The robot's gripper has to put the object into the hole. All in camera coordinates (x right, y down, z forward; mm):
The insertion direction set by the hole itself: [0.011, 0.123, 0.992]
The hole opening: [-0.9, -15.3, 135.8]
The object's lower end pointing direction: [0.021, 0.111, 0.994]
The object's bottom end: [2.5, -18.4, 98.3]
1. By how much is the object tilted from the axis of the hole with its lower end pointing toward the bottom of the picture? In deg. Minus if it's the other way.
-1
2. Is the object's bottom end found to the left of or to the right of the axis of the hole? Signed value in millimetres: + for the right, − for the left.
3.9
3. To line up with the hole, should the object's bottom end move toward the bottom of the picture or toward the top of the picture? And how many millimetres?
Up, 1.5 mm
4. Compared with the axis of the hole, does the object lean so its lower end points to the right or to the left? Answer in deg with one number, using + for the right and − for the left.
1
